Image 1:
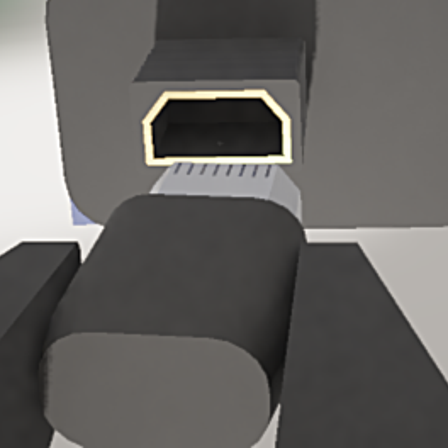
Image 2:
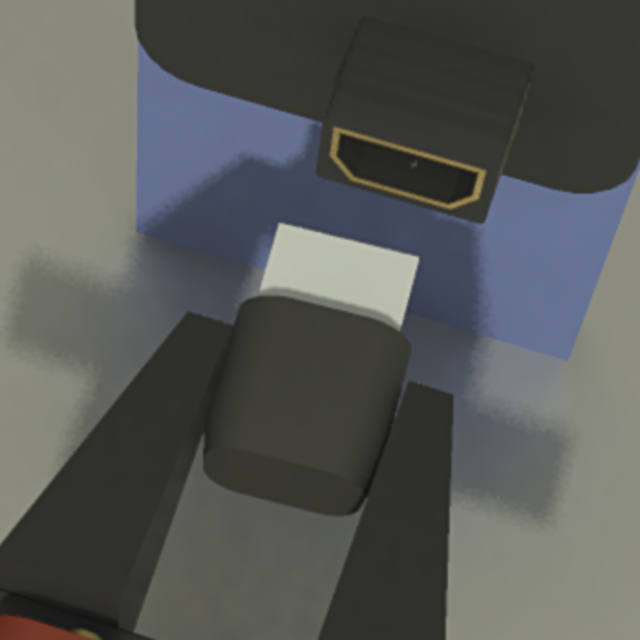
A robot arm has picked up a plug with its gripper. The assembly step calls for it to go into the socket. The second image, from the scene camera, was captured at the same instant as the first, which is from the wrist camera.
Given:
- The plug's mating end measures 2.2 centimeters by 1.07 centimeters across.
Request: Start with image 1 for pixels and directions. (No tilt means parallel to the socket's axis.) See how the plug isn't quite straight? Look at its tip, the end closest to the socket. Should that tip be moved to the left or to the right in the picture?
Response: Left

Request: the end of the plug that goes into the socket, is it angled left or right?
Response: right

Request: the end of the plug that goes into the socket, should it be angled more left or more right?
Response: left

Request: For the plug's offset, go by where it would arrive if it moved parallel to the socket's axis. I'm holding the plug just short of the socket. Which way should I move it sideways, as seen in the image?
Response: Left.
